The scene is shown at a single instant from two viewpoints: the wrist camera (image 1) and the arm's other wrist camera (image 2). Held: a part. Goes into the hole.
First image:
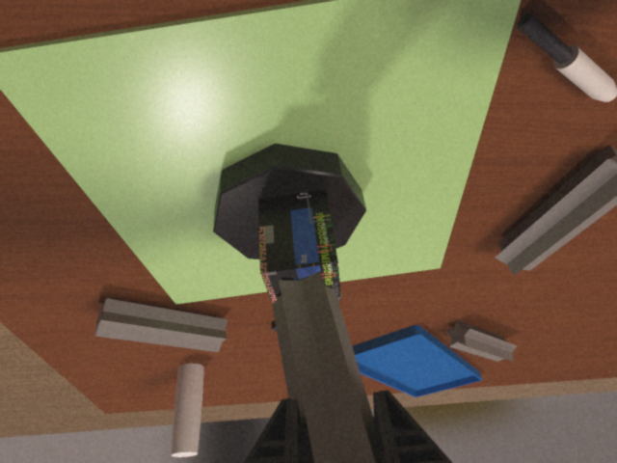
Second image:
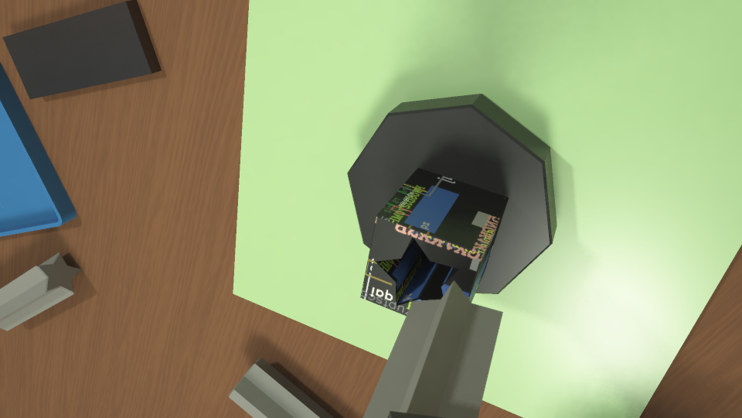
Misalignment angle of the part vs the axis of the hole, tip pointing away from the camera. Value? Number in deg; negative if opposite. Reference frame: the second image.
-6.4

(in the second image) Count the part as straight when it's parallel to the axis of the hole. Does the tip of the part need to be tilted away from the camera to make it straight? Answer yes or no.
yes

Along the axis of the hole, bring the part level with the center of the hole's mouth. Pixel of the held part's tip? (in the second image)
(466, 297)

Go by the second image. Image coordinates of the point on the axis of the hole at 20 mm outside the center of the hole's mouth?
(395, 313)

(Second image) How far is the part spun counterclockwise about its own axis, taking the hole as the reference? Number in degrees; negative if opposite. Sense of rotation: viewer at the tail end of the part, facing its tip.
-1.5

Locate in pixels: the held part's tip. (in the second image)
(458, 315)

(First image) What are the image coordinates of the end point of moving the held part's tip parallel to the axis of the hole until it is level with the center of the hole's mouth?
(300, 268)

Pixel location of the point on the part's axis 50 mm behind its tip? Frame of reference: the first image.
(332, 415)

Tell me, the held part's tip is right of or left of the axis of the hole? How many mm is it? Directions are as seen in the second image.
right, 16.4 mm

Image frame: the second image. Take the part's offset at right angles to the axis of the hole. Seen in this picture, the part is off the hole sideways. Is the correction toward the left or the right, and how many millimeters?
Toward the left, 16.4 mm

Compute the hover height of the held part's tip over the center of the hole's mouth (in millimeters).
10.2 mm

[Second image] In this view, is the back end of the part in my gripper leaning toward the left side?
No

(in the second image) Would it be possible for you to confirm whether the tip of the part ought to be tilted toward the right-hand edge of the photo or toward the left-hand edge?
It ought to be tilted toward the right-hand edge.

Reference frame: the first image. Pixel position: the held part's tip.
(302, 289)

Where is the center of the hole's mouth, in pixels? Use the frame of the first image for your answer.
(303, 287)

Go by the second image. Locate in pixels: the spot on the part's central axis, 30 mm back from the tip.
(432, 395)

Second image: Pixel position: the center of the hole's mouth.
(417, 277)

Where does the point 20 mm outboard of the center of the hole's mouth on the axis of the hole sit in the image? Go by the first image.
(307, 328)
